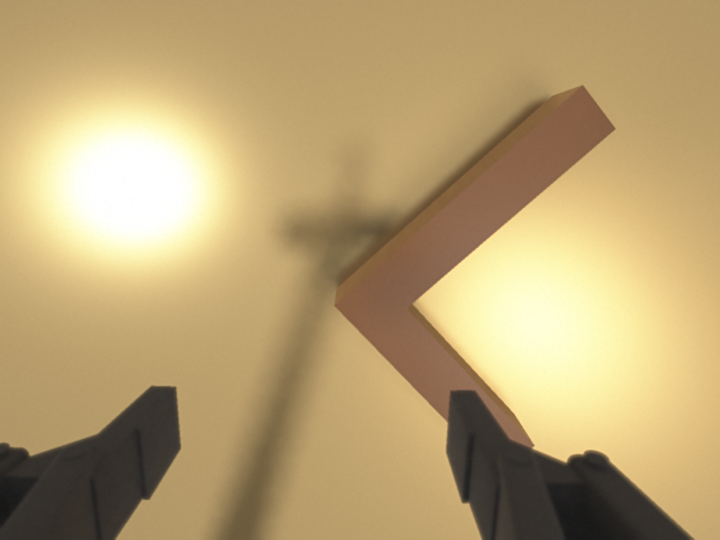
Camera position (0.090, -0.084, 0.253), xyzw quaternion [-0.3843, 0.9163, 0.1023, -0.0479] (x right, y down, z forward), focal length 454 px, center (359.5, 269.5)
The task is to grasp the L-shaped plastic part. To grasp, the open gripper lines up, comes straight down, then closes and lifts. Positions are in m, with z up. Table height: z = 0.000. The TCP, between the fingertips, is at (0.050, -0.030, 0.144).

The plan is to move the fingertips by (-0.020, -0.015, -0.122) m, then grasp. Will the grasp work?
Yes
